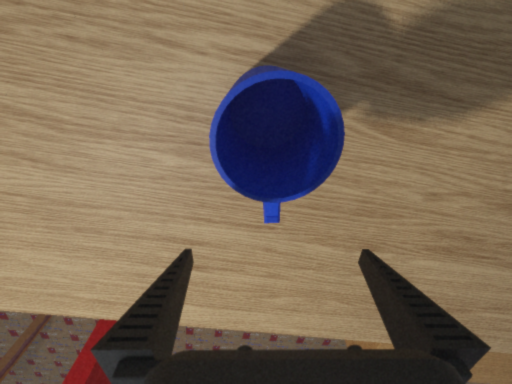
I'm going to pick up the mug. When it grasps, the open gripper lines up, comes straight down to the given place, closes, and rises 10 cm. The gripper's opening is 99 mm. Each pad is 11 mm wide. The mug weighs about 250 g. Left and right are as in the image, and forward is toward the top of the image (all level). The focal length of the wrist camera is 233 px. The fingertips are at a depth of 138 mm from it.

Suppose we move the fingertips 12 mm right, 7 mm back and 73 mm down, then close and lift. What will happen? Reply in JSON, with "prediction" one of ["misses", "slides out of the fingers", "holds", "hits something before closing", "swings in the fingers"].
{"prediction": "holds"}

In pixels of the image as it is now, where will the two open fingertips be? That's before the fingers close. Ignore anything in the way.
[226, 200] and [338, 201]

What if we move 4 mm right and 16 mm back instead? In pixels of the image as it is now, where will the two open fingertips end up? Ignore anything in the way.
[201, 273] and [360, 274]

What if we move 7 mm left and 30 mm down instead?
[192, 224] and [333, 225]

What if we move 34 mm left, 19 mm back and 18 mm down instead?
[153, 257] and [296, 258]

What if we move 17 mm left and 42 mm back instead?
[176, 301] and [322, 301]
